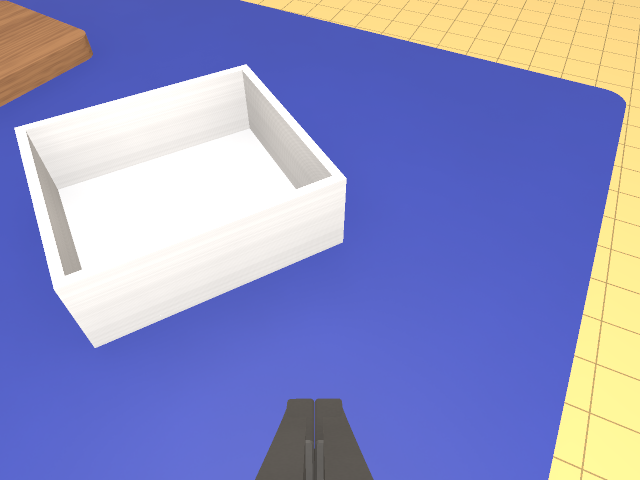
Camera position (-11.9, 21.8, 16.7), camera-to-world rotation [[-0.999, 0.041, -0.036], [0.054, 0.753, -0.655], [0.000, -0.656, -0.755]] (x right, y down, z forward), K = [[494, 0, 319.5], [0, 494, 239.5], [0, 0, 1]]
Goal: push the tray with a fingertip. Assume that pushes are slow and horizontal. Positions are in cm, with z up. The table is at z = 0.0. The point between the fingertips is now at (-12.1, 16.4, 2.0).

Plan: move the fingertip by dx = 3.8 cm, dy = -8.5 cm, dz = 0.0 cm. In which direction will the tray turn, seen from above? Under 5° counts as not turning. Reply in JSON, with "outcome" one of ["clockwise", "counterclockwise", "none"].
{"outcome": "none"}

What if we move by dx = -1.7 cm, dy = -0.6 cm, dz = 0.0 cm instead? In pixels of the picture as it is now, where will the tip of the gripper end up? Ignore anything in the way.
(369, 408)

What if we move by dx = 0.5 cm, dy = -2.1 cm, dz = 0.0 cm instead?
(296, 365)

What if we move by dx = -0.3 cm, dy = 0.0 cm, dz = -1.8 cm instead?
(326, 449)

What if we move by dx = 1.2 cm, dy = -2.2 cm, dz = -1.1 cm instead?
(277, 380)

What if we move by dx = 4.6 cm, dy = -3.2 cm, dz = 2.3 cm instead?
(157, 301)
